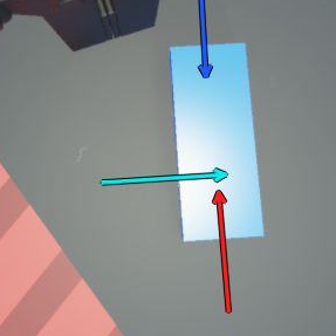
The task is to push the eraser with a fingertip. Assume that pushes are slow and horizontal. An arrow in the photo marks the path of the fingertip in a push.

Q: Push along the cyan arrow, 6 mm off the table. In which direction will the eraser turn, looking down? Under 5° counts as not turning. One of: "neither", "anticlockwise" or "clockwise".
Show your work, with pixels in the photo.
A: The push goes from [102, 182] to [225, 174].
In the photo, it goes mostly right.
The center of mass is at [213, 140].
The push's line passes below the center of mass.
Pushing right, below the center of mass, turns it counterclockwise.
Answer: anticlockwise
